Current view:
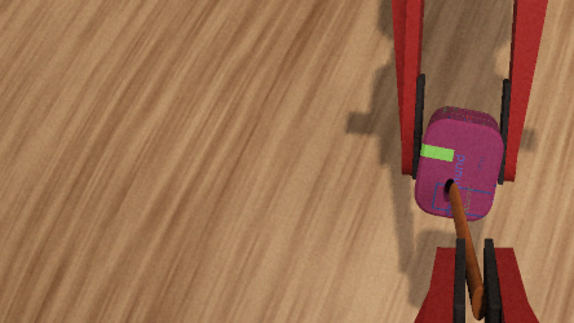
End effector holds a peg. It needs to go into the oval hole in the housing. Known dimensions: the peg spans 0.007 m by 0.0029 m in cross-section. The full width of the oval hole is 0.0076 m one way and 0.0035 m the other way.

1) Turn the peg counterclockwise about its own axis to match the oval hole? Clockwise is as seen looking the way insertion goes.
no
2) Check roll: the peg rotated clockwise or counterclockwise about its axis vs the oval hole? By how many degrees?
counterclockwise, 10°
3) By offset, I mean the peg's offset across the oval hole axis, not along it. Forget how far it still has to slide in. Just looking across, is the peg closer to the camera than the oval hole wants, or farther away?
closer
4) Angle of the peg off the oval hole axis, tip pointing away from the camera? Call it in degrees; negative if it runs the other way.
-1
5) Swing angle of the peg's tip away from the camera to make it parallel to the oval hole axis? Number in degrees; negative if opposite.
1
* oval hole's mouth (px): (448, 190)
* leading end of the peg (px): (454, 194)
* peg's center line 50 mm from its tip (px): (470, 264)
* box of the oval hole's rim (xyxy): [442, 178, 455, 202]
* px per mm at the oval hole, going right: 3.3
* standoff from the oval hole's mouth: 12 mm
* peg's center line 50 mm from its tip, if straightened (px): (449, 260)
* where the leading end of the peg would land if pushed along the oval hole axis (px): (454, 184)
